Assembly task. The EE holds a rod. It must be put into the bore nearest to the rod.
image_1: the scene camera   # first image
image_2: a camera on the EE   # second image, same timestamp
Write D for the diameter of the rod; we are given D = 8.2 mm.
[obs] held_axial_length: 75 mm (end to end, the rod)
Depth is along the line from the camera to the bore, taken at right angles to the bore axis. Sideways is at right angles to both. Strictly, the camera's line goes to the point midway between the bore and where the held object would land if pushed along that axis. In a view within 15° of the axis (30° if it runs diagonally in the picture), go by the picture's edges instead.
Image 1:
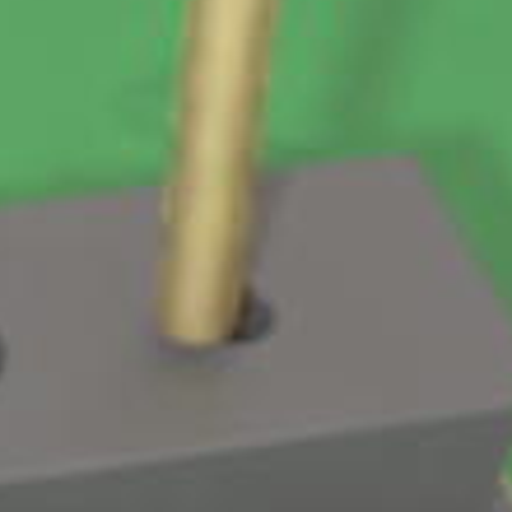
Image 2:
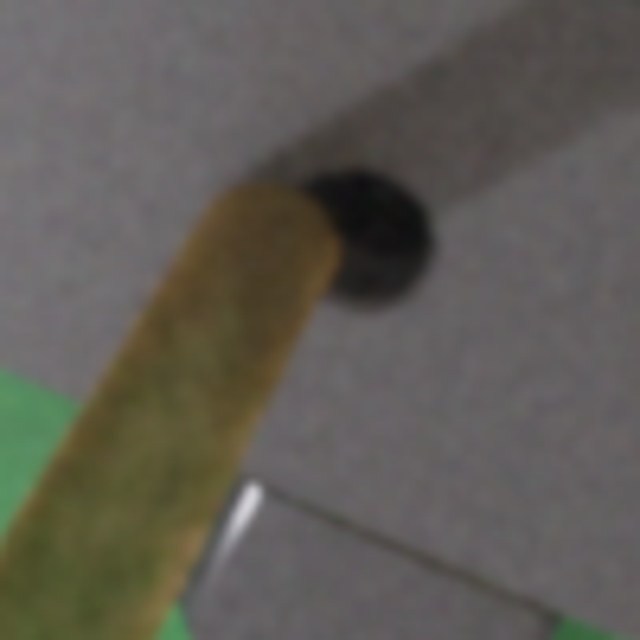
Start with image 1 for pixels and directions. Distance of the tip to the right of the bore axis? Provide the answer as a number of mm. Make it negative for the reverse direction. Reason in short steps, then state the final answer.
Tip at [194, 319], bore at [230, 311]
Gap along the axis ≈ 1.5 mm
Pushed straight in, it lands at [192, 330]
Its miss has a component of 34.5 px left
Scale that way ≈ 10.18 px/mm
Offset = 34.5 / 10.18 = 3.4 mm
=> -3.4
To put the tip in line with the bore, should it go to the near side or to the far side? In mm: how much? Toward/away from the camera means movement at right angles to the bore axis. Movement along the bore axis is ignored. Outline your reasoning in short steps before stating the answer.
Image 1: tip at [194, 319], bore at [230, 311]
Image 2: tip at [264, 248], bore at [358, 240]
Let g be the gap along the axis, d the offset away from image 1's camera, and s the offset to the right in image 1
s ≈ -3.4 mm
In image 1 it looks -1.3 mm out along the axis: 0.75 g + 0.66 d = -1.3
In image 2 it looks 2.8 mm out along the axis: 0.53 g - 0.79 d + 0.29 s = 2.8
Solving: g = 1.6 mm, d = -3.7 mm
=> far side, 3.7 mm
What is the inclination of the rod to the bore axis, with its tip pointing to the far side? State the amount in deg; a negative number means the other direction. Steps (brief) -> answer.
If it were straight, the rod would be seen about 49° from end-on
It's seen about 56° from end-on
Its rear end leans 56 - 49 = 7° to the far side, so its tip points to the near side
=> -7
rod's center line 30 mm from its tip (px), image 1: [225, 56]
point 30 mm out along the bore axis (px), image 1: [265, 72]
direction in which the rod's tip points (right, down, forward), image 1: [0.00, 0.84, 0.54]
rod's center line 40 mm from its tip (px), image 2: [63, 614]
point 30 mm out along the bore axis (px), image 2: [192, 541]
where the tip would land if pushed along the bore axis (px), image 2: [272, 235]
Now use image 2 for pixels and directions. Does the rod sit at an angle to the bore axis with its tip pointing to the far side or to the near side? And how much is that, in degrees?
far side, 7 degrees
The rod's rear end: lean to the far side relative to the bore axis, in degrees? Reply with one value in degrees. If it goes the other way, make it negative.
-7
